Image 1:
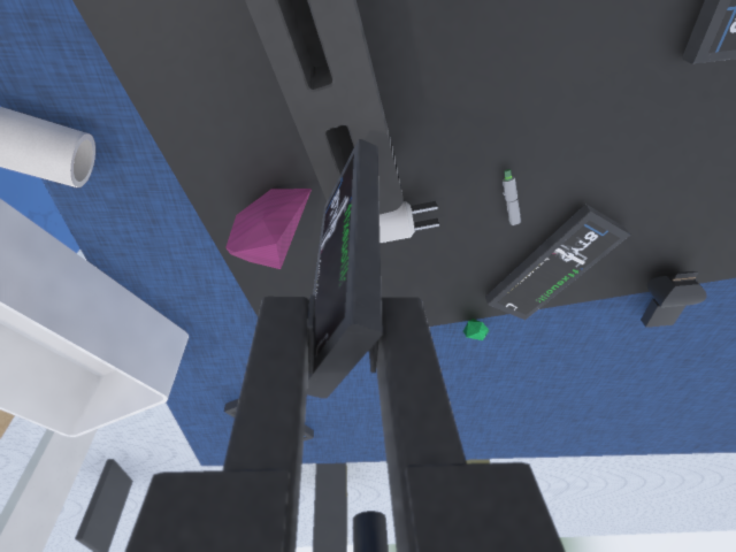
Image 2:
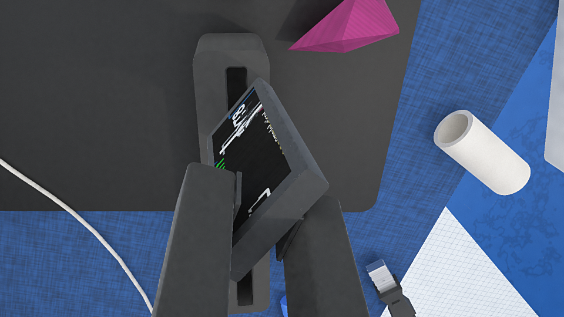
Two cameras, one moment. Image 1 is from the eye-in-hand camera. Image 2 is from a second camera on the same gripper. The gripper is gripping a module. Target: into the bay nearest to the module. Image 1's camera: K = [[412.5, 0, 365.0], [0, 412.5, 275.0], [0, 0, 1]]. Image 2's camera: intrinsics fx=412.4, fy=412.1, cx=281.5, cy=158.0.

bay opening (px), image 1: [349, 169]
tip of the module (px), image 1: [349, 179]
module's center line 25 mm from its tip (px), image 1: [347, 214]
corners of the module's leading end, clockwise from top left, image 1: [359, 137], [379, 146], [341, 215], [323, 208]
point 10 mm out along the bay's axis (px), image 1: [349, 180]
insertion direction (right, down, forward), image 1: [-0.04, -0.69, 0.73]
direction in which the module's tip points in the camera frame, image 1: [0.01, -0.72, 0.70]
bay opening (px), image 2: [238, 108]
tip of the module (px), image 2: [239, 113]
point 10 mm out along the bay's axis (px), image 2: [238, 115]
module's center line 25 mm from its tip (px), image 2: [244, 133]
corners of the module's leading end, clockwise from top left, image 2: [258, 75], [273, 88], [220, 149], [205, 138]
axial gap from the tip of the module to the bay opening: 8 mm
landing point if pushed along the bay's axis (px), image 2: [238, 107]
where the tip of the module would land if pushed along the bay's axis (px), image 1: [349, 170]

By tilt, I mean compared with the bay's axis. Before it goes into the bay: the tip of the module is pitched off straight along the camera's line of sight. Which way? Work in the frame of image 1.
Toward the lens

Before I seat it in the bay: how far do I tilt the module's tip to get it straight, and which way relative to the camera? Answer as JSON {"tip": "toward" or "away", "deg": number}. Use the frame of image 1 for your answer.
{"tip": "away", "deg": 3}

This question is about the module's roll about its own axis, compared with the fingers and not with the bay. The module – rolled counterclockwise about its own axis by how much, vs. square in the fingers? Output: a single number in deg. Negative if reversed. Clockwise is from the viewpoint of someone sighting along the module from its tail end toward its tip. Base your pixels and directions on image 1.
-22

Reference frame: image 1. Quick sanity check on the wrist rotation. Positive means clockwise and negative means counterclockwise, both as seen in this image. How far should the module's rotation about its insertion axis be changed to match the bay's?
-41°

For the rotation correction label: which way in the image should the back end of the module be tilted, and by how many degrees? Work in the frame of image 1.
Right, 3°

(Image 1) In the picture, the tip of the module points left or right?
right
